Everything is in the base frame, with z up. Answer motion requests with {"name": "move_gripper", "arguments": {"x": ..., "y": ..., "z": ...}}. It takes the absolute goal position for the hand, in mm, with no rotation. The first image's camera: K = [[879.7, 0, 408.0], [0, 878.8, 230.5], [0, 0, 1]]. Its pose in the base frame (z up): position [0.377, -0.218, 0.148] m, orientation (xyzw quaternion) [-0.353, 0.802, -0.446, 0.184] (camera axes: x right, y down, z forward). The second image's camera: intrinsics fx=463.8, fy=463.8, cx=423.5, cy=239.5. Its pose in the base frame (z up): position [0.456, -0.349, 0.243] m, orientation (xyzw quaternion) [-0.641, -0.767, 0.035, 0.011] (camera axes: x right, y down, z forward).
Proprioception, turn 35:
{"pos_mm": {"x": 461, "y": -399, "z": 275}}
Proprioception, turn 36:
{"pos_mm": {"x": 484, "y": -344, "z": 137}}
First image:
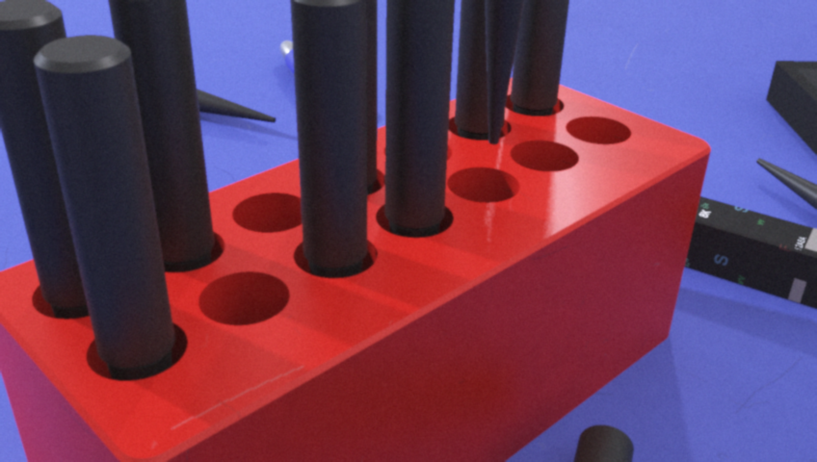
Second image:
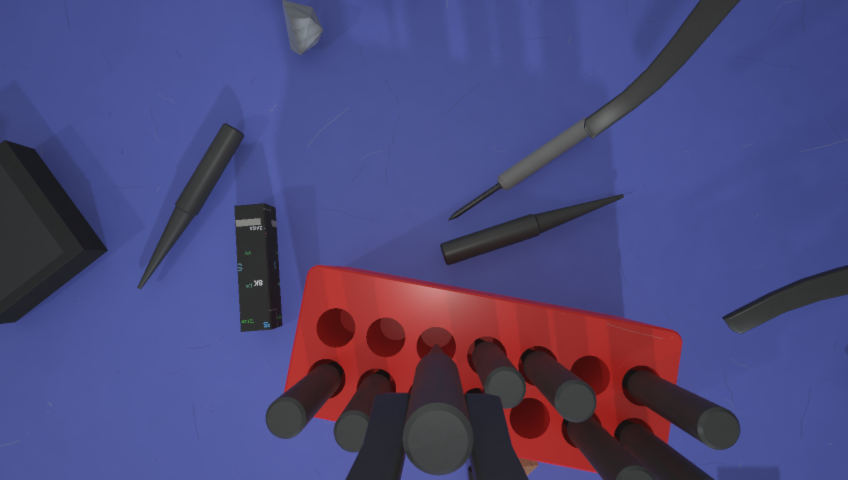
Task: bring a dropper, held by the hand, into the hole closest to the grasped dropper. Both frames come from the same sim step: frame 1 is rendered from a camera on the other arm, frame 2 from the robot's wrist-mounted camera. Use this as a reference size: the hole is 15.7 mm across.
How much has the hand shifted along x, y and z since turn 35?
{"x": 23, "y": 55, "z": -138}
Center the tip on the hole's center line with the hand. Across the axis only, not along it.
{"name": "move_gripper", "arguments": {"x": 486, "y": -344, "z": 137}}
